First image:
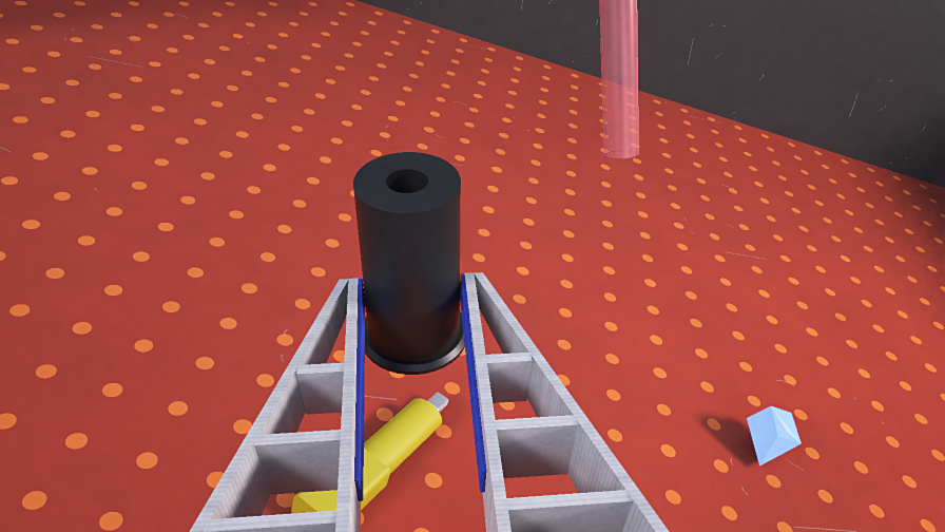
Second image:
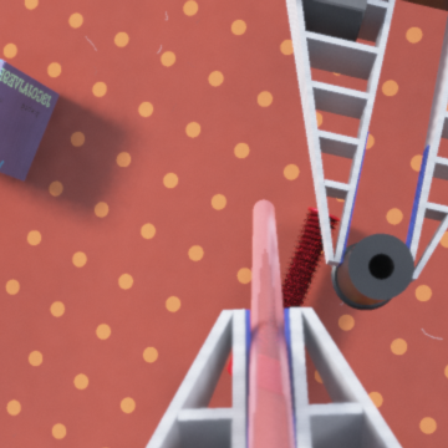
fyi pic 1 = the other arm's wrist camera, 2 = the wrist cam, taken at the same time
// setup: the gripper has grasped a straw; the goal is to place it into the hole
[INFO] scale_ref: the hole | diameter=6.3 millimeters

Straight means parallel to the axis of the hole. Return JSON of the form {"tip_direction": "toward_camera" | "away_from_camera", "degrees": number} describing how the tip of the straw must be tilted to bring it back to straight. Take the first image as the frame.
{"tip_direction": "away_from_camera", "degrees": 19}
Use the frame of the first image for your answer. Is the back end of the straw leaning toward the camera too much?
No
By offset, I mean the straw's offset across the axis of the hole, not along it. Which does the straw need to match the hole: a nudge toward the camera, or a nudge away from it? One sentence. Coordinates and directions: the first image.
It needs a nudge away from the camera.
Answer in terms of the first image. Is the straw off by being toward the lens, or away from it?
Toward the lens, 1 mm.
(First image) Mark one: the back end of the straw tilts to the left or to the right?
left
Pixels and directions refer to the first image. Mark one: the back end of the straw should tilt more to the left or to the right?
right
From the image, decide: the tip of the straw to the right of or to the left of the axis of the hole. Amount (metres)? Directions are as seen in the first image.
0.031 m right
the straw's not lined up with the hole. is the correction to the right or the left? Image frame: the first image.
to the left
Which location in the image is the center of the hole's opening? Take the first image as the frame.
(407,181)
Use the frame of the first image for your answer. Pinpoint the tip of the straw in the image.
(621,154)
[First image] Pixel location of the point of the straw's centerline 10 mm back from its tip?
(619,81)
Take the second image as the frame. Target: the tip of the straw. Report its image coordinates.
(263,210)
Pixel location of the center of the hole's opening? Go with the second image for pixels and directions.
(381,266)
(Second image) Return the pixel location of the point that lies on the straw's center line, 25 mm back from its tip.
(264,236)
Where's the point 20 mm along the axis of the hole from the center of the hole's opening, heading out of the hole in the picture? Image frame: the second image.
(393,259)
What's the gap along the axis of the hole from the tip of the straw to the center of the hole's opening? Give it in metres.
0.007 m
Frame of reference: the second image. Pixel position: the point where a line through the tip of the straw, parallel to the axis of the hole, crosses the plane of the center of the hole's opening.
(263,214)
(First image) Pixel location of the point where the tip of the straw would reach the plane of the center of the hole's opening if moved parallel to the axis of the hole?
(614,197)
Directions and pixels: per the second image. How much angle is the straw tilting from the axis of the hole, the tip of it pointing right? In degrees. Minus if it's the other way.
0
